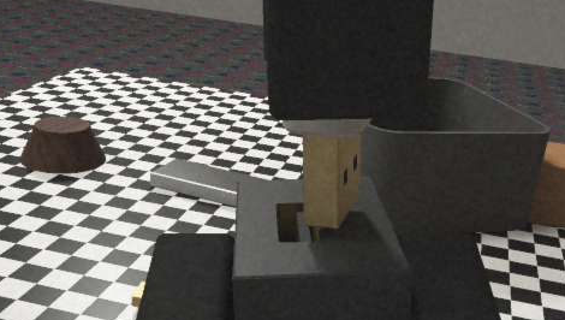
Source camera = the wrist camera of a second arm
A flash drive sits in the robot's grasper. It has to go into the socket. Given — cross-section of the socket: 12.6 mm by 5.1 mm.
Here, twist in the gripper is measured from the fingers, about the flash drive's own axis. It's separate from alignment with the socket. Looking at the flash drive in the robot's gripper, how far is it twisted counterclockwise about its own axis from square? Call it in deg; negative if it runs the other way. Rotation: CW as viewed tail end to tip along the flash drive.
-20.4
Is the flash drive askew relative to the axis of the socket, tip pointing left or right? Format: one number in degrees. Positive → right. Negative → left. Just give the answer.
0.0
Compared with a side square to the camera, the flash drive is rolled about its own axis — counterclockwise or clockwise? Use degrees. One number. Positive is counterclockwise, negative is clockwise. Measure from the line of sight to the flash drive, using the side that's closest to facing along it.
-14.3
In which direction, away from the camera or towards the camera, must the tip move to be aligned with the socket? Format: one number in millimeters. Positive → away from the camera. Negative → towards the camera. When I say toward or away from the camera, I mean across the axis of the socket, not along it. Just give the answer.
-0.4
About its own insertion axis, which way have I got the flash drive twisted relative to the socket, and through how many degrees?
Clockwise, through 20.4 degrees.
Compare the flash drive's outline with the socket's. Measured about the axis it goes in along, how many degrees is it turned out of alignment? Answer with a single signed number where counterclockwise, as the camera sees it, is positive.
-20.4 degrees
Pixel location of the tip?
(332, 209)
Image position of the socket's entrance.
(296, 221)
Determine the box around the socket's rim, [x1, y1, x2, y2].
[275, 202, 320, 242]
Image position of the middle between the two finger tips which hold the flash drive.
(330, 77)
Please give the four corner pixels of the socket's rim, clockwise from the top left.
(275, 203), (312, 202), (320, 241), (278, 242)
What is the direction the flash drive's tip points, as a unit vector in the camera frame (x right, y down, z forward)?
[0.01, 0.91, 0.41]
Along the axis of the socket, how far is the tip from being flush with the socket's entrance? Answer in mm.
1.4 mm
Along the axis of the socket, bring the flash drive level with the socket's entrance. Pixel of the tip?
(332, 219)
